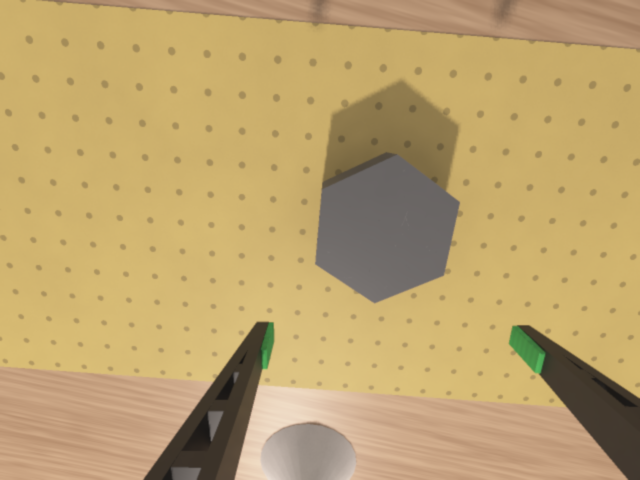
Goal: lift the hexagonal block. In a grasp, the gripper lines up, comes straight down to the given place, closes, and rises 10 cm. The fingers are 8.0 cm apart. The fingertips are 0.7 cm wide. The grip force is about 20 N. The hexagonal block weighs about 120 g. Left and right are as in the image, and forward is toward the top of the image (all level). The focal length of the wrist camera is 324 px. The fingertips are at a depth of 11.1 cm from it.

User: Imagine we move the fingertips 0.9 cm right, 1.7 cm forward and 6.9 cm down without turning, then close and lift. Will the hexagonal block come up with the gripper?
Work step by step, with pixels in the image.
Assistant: Open fingertips: [308, 230] and [460, 232]
Their height above the table: 2.8 cm
Way in: clear.
The fingers overlap it by 0.3 cm from their tips.
Width at the pads: 7.0 cm
Once gripped, the pads press on it about 5° from head-on.
Weight: about 120 g
Center of mass: [380, 226], 0.3 cm horizontally from the middle of where it's gripped
The pads can hold that.
Answer: Yes.
